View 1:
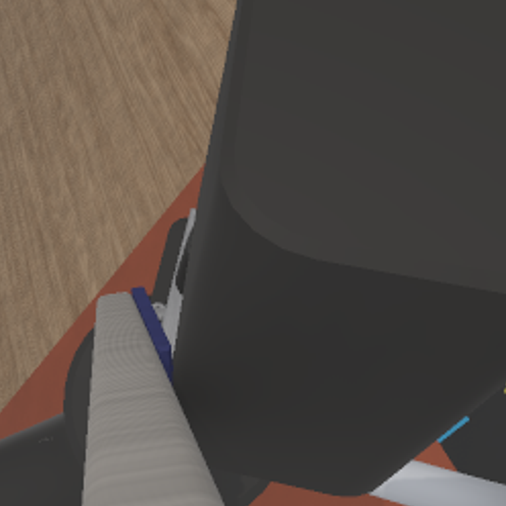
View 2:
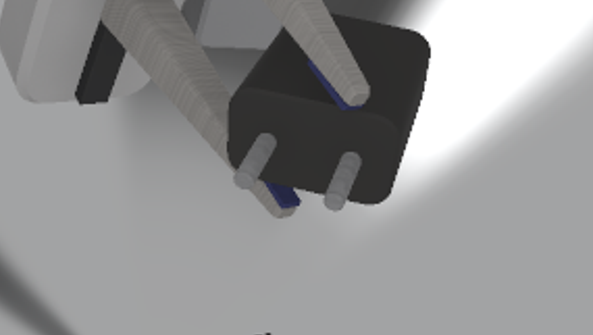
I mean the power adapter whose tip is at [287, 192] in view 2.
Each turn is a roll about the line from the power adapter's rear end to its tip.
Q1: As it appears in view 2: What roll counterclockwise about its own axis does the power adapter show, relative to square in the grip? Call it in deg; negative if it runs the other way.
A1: 21.0
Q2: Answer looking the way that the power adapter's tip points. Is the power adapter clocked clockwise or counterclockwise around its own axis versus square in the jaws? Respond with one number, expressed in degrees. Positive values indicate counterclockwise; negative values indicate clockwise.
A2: -21.0
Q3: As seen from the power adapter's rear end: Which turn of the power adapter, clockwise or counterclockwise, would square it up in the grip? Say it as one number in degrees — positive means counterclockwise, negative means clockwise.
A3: 21.0
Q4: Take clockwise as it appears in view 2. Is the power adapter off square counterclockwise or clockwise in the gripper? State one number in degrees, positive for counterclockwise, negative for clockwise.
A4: 21.0
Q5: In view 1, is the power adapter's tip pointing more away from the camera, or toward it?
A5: Away
